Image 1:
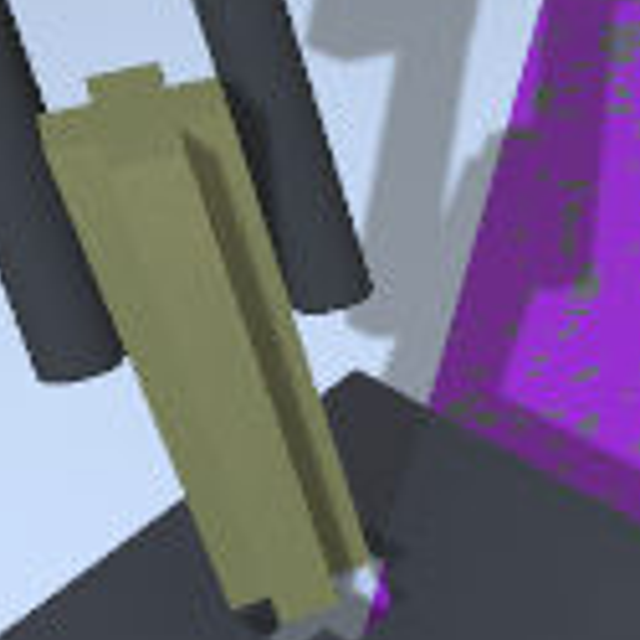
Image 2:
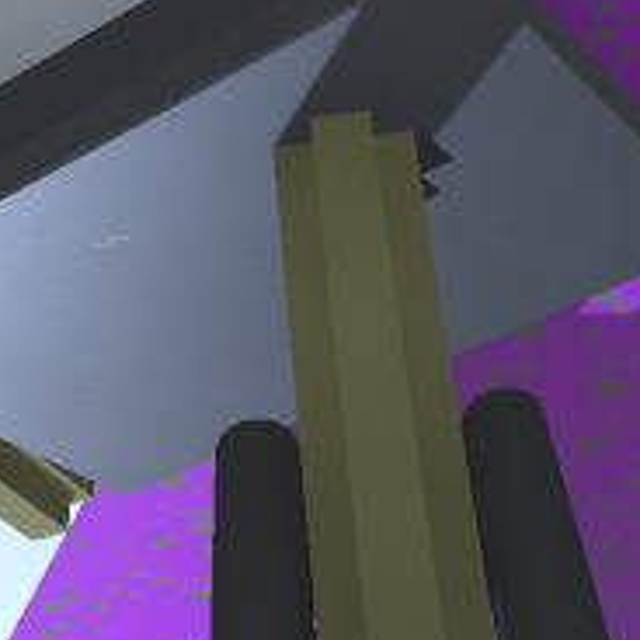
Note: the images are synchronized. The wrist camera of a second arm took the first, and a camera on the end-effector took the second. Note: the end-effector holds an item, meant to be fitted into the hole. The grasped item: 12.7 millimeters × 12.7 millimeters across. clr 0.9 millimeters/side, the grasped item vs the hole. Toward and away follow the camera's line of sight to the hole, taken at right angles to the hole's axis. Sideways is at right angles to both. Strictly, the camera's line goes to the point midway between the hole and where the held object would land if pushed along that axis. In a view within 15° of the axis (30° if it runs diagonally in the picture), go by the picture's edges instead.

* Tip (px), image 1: (296, 566)
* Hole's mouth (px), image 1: (326, 585)
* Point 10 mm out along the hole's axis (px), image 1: (302, 514)
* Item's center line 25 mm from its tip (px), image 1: (228, 377)
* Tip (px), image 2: (345, 156)
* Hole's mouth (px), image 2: (369, 174)
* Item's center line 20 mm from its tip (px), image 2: (369, 349)
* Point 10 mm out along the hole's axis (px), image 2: (381, 265)
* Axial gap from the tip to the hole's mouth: 0 mm
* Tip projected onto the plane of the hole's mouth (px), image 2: (344, 155)
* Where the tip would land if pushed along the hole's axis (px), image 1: (297, 567)

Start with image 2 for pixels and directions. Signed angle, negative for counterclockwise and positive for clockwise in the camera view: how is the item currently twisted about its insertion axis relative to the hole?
31°

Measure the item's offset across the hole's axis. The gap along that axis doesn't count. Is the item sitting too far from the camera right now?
No

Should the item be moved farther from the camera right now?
Yes

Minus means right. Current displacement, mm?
2 mm

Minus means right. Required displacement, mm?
-2 mm

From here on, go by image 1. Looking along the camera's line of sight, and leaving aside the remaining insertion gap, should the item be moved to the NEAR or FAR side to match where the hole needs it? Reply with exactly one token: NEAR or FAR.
NEAR

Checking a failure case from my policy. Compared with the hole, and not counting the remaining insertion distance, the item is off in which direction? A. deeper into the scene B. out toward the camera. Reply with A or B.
A
